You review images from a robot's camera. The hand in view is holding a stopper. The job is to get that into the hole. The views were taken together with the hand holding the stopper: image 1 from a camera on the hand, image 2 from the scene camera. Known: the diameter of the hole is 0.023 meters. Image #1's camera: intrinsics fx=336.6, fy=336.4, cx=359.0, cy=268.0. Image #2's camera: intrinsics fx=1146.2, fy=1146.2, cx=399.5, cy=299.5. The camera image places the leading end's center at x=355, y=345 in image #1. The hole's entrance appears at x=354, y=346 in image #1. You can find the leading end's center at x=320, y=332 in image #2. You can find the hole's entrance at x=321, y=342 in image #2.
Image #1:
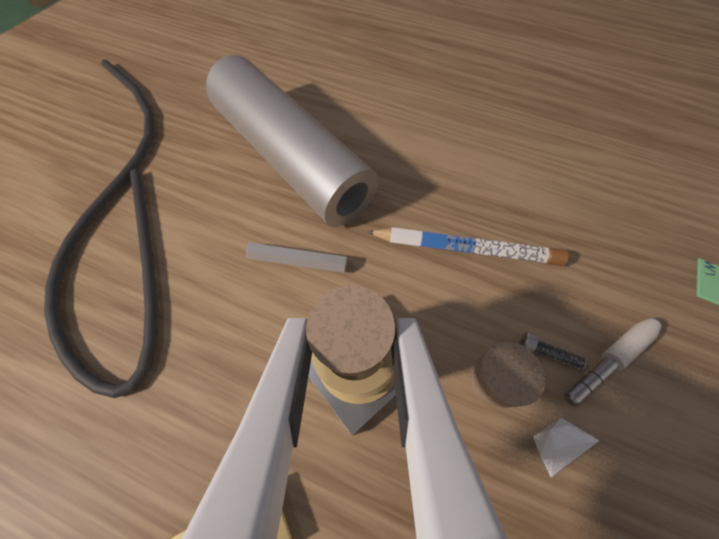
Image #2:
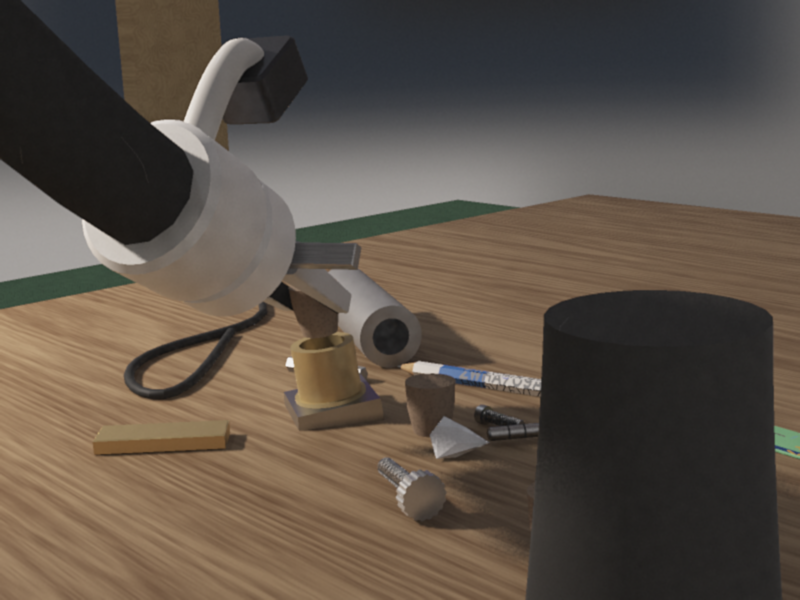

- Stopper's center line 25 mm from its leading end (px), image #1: x=350, y=327
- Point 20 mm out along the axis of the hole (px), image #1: x=350, y=333
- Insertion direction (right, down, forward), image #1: [0.05, 0.41, 0.91]
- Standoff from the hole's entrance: 5.4 mm
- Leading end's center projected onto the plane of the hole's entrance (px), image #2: x=322, y=342
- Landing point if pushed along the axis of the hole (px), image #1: x=356, y=348
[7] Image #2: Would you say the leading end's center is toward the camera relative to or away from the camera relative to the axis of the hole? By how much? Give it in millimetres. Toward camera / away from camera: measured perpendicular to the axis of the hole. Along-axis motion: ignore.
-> Toward, 0.9 mm
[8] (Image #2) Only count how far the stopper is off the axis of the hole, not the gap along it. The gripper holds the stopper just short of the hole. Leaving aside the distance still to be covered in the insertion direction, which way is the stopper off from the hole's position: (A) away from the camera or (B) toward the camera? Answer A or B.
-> B
